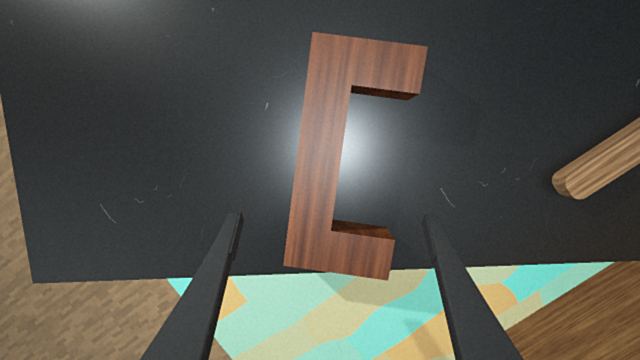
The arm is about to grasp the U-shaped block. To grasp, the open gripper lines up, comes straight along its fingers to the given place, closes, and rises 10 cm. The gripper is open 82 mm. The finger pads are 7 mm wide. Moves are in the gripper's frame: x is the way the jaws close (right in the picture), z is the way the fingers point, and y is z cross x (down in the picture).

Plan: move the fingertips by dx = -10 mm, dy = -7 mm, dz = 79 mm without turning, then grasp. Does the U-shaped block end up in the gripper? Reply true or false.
true

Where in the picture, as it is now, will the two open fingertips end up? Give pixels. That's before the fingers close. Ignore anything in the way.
[249, 105] and [383, 105]

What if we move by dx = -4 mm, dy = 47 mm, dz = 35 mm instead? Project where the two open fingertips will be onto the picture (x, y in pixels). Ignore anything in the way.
[262, 215] and [390, 217]
